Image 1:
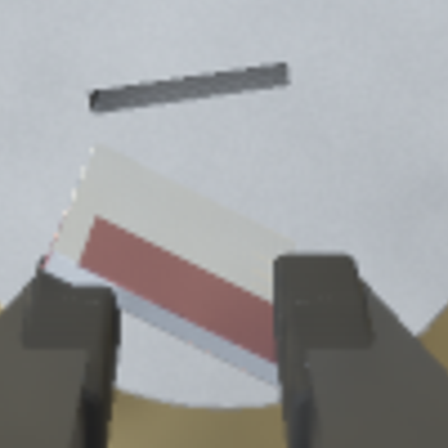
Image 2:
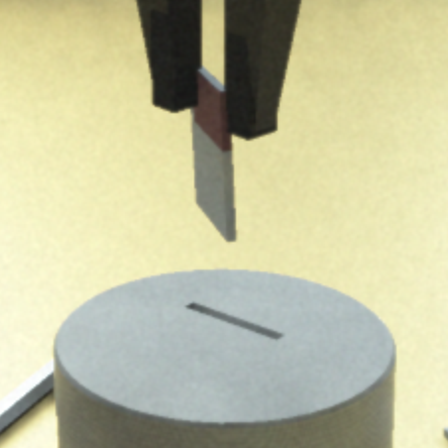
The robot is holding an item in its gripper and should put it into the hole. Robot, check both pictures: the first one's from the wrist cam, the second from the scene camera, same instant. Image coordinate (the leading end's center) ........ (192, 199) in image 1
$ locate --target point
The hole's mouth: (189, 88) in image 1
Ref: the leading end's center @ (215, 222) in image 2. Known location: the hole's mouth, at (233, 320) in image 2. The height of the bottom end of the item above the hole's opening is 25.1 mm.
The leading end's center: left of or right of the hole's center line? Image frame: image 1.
right
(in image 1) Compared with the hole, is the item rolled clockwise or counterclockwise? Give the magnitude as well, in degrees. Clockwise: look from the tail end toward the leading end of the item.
clockwise, 36°
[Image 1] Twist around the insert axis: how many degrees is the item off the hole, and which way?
36°, clockwise
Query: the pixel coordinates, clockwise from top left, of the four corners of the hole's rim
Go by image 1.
(87, 91), (287, 62), (290, 85), (91, 114)
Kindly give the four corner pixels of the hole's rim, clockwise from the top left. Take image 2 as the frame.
(184, 306), (193, 302), (285, 334), (276, 340)
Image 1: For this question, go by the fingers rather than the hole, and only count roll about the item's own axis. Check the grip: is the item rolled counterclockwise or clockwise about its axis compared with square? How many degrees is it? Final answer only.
clockwise, 27°
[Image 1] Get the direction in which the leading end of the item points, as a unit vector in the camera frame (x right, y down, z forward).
[0.06, -0.23, 0.97]
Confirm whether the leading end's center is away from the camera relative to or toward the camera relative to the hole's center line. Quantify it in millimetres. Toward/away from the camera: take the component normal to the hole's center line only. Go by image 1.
away, 6 mm
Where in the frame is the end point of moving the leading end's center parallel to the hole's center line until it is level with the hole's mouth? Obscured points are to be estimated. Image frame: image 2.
(216, 329)
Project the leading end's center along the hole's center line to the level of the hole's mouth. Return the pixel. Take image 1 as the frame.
(195, 132)
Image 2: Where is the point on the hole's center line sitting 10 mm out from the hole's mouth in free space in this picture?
(233, 278)
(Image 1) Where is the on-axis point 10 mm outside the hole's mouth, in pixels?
(187, 110)
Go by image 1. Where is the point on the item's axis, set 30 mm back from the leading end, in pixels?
(170, 312)
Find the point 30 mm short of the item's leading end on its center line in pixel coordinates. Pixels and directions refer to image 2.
(208, 84)
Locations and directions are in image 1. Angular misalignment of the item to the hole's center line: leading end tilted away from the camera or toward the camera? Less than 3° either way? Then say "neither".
neither
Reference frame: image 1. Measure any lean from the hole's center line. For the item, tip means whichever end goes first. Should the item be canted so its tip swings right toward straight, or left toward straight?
Left
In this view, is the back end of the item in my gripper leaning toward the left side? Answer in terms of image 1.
Yes
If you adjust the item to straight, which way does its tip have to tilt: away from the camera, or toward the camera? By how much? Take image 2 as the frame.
Away from the camera, 2 degrees
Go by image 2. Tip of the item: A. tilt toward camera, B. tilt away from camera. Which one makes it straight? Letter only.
B
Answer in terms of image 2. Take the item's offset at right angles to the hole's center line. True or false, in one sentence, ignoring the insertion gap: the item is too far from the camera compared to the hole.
False, it is not too far from the camera.
